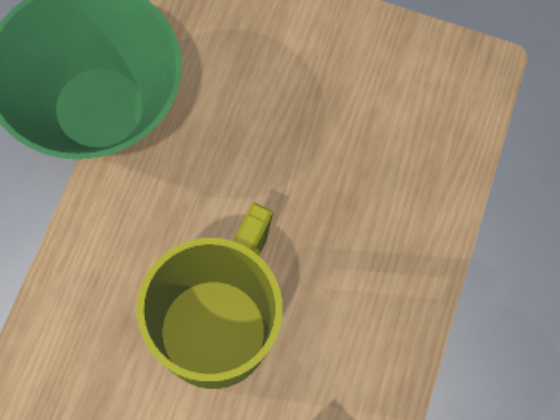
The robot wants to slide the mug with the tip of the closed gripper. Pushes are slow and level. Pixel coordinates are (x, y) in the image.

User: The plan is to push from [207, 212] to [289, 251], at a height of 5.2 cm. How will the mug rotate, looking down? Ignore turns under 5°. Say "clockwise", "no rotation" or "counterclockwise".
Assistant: clockwise
